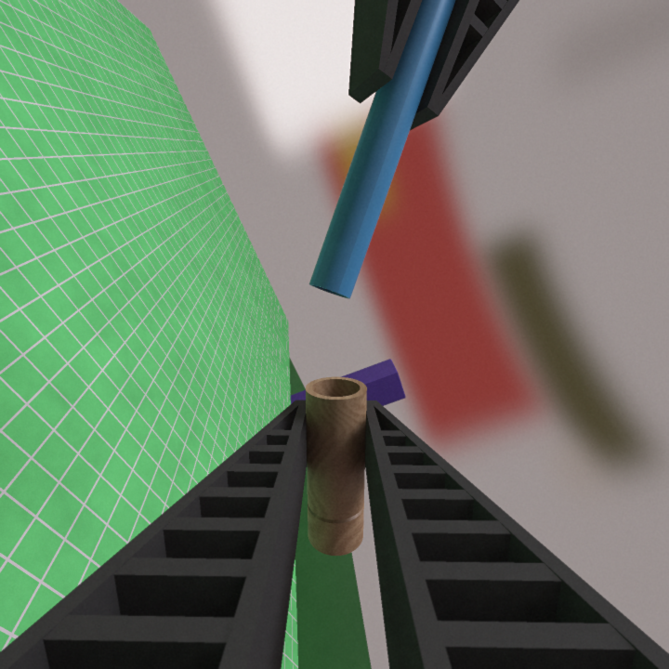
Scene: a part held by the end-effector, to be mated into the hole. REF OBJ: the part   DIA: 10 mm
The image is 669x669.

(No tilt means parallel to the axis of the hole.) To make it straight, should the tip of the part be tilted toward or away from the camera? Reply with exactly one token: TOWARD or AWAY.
AWAY

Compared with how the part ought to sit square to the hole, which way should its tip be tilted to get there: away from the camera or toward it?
Away from the camera

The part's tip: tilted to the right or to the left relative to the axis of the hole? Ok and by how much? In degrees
Left, 19°

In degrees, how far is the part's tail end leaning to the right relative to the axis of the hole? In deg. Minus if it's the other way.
+19
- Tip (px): (329, 291)
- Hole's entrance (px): (336, 387)
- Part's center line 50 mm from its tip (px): (404, 78)
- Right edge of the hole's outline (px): (360, 387)
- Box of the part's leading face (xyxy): [309, 284, 350, 298]
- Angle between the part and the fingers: 0°
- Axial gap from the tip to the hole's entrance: 23.0 mm
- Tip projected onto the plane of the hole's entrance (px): (329, 386)
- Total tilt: 22°
